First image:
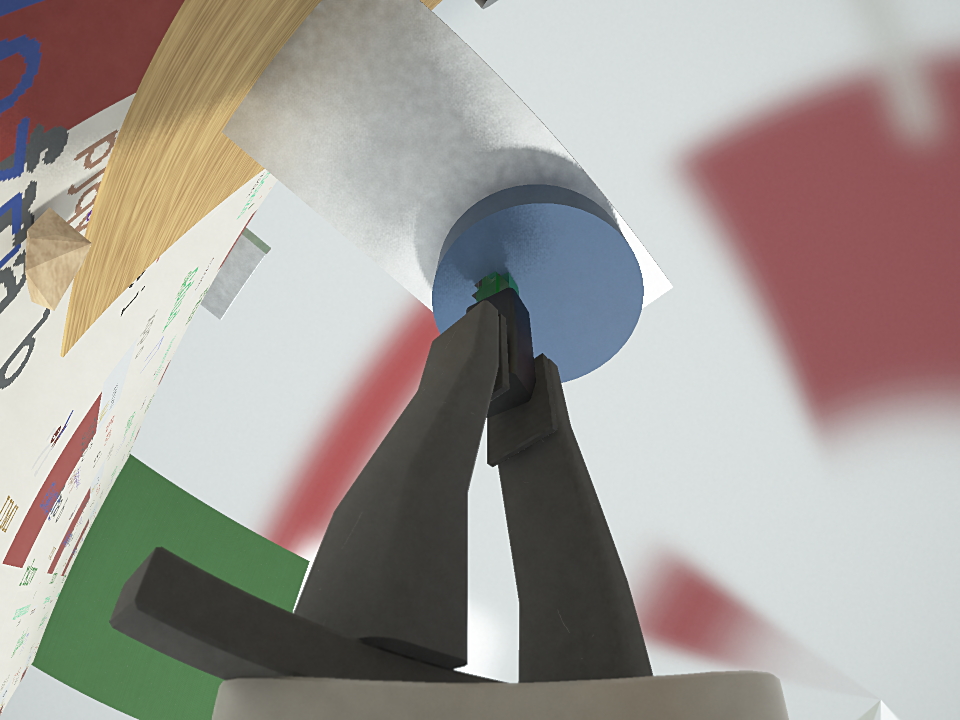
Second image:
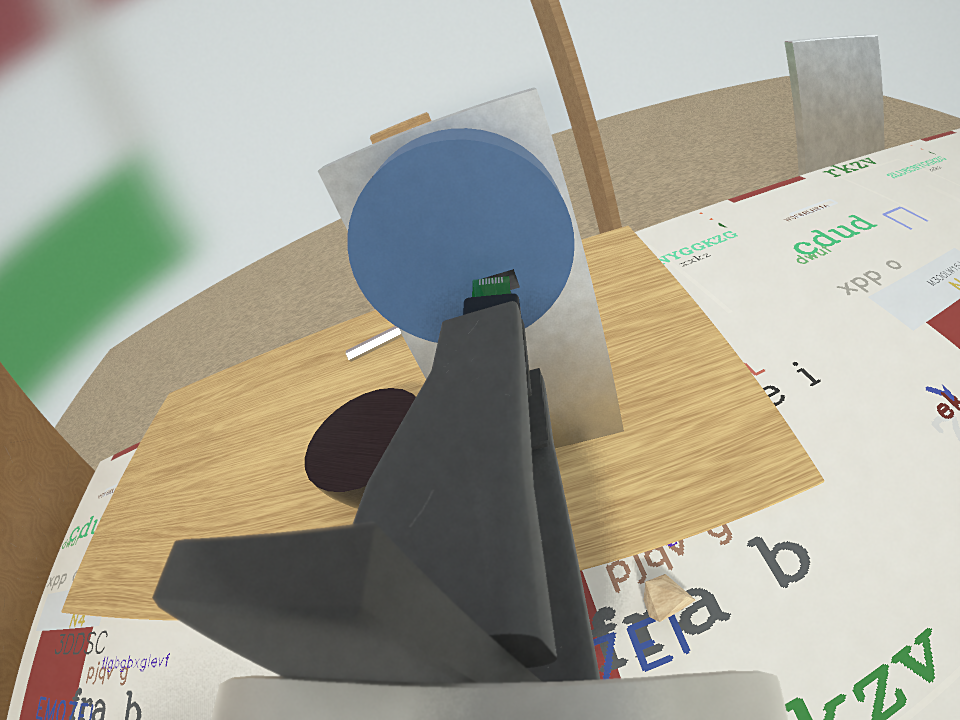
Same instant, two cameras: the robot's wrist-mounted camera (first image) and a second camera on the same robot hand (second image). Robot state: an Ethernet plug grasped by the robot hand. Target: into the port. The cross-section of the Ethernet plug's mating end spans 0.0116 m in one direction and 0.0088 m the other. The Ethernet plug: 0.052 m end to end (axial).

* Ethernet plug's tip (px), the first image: [497, 287]
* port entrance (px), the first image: [492, 291]
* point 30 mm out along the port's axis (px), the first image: [492, 346]
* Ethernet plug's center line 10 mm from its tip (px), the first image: [497, 303]
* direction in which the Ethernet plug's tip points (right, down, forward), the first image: [0.03, -0.61, 0.79]
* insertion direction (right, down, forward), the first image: [0.02, -0.62, 0.79]
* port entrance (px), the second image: [499, 283]
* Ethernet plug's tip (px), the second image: [491, 286]
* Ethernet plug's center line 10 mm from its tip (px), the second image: [492, 302]
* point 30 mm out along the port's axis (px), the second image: [501, 337]
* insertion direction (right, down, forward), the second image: [0.01, -0.61, 0.79]
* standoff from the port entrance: 0.2 mm
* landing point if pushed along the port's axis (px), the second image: [491, 286]
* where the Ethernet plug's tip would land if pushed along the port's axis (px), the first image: [497, 286]
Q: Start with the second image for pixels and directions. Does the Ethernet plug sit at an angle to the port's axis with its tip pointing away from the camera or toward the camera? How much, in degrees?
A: toward, 0.8 degrees
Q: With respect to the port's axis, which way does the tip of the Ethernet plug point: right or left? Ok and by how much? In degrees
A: left, 0.2 degrees
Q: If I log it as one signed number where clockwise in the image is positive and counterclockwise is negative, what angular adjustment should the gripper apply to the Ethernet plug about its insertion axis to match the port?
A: -12.5°
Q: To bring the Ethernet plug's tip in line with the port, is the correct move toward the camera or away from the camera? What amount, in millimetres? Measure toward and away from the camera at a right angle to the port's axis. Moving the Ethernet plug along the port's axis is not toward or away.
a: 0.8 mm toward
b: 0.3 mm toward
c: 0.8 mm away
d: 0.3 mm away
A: a
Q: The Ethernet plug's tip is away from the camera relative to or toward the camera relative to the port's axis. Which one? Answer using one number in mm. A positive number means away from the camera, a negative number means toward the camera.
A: +0.8
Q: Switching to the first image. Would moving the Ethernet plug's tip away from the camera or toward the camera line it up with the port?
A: away
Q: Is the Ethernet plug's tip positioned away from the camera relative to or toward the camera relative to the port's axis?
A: toward
